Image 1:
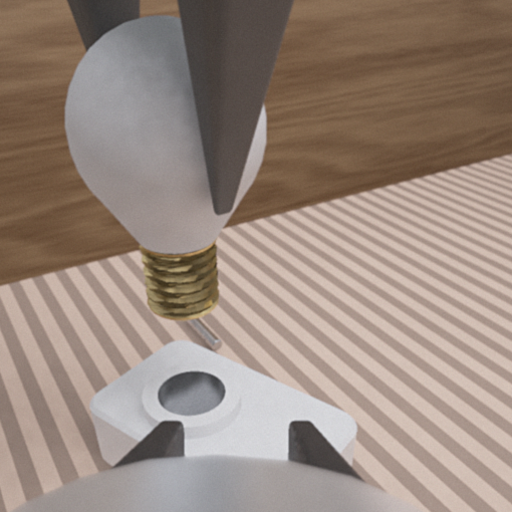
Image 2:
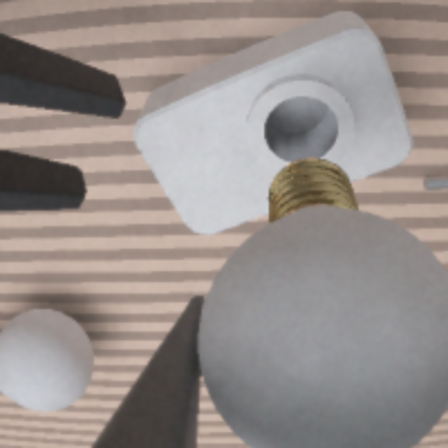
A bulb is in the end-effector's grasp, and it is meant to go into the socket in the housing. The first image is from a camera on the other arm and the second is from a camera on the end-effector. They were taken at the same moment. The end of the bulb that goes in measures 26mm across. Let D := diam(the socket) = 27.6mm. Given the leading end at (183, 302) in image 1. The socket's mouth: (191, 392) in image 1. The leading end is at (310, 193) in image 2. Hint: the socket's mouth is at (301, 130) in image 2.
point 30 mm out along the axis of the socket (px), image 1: (185, 331)
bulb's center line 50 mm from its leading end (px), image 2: (327, 311)
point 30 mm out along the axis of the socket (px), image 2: (309, 171)
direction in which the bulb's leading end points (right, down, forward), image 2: [-0.02, -0.58, 0.82]
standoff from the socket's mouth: 43.4 mm
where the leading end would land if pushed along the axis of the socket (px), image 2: (298, 130)
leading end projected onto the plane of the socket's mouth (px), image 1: (192, 394)
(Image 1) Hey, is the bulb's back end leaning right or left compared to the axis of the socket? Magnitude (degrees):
0°
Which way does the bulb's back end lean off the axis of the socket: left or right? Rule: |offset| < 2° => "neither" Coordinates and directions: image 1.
neither
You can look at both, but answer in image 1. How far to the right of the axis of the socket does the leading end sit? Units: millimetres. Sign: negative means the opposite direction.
0.4
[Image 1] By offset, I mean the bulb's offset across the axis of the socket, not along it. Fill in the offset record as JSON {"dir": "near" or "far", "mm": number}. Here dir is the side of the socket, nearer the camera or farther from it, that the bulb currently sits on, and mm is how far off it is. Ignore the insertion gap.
{"dir": "near", "mm": 1.1}
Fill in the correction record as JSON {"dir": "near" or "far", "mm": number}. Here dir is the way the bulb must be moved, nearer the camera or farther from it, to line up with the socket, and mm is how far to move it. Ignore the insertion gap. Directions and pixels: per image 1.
{"dir": "far", "mm": 1.1}
